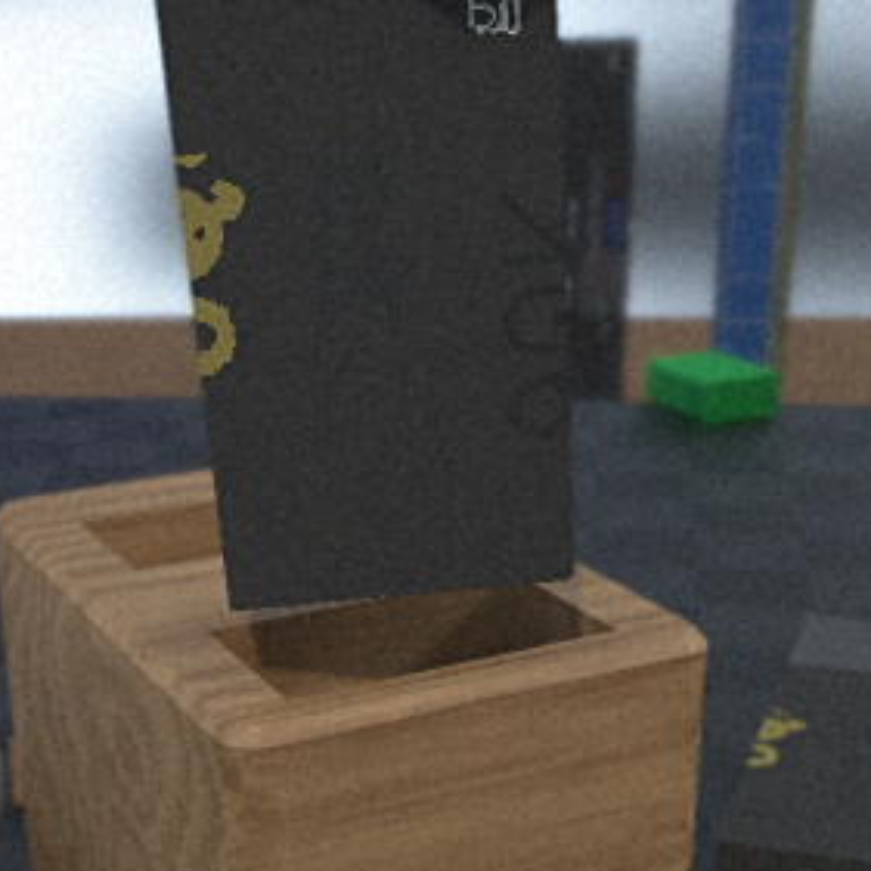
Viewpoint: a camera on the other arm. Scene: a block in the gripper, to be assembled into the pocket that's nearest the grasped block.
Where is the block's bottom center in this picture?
[397, 565]
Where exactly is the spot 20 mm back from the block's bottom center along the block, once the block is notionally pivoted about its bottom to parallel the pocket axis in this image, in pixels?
[395, 364]
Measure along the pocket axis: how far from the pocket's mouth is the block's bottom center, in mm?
7.1 mm
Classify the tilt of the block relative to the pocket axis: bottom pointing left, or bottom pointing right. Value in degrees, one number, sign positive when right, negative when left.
+4
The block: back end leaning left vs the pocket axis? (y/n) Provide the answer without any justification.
yes
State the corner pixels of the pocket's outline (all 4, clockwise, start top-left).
[206, 631], [514, 571], [618, 630], [287, 700]
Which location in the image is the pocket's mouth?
[410, 630]
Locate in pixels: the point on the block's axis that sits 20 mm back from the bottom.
[382, 366]
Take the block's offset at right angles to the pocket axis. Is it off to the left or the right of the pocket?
left
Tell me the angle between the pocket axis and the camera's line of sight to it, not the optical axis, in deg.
69°
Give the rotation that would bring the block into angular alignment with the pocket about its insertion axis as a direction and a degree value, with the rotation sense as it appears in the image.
anticlockwise 25 deg
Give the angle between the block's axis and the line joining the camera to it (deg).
69°
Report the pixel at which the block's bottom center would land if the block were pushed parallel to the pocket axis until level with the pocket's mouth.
[398, 631]
